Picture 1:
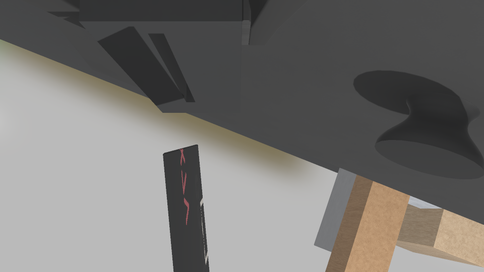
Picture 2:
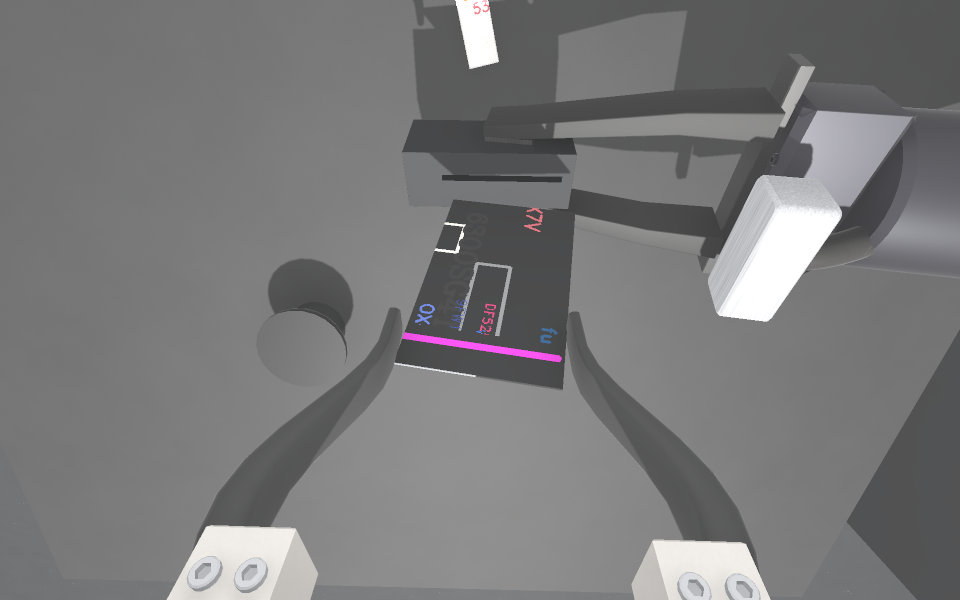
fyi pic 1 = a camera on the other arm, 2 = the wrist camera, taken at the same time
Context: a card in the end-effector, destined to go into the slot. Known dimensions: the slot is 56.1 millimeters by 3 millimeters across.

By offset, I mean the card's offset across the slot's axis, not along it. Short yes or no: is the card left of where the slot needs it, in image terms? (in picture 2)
No
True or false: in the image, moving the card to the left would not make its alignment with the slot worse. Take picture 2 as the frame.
True
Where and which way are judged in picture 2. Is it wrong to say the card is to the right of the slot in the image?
No
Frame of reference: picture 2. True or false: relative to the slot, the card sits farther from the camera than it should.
True
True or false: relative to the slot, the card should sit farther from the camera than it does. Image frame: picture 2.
False
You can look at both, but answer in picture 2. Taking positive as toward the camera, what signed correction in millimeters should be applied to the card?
+3.2 mm
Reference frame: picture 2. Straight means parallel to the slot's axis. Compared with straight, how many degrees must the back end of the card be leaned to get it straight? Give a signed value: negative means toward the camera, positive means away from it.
-5°
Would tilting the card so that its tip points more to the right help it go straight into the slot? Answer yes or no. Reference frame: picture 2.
no
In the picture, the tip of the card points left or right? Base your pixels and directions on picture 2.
right
